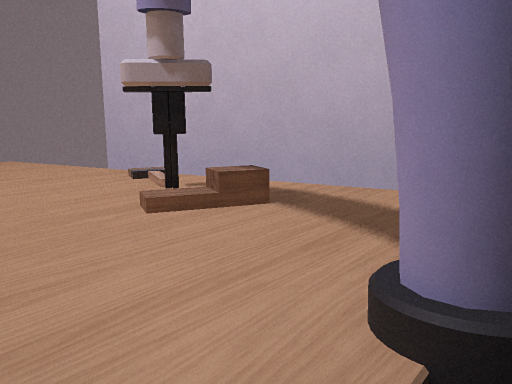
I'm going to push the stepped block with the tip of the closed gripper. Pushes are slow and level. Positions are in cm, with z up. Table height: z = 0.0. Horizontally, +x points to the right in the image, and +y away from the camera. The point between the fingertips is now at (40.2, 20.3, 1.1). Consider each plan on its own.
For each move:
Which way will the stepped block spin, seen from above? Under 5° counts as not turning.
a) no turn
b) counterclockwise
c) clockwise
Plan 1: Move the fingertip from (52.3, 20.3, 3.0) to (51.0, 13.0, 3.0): c
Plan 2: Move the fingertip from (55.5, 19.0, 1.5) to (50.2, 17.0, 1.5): a
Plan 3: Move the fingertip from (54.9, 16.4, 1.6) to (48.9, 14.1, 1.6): c
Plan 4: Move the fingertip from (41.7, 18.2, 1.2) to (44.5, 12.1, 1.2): b
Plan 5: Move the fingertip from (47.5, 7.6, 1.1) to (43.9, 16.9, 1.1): c
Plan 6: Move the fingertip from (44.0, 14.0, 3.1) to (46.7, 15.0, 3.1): a
